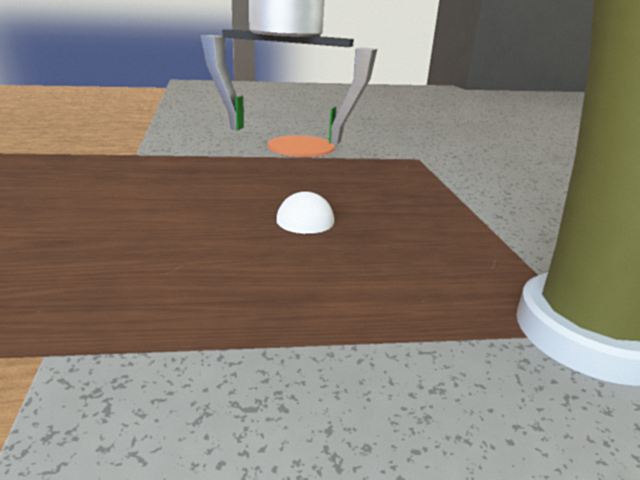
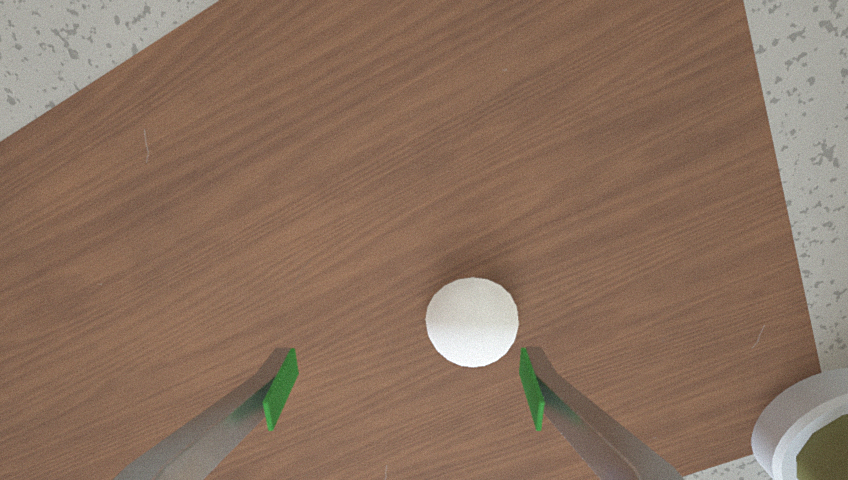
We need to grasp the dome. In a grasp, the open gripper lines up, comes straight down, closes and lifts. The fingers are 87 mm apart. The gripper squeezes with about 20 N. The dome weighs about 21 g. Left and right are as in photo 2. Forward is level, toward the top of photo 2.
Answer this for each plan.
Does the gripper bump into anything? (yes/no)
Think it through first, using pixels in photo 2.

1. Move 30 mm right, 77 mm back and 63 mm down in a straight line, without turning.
Path of the gripper's tip: [407, 360] to [465, 402]
Height above the table: 68 mm to 5 mm
Nothing is in the way.
Answer: no
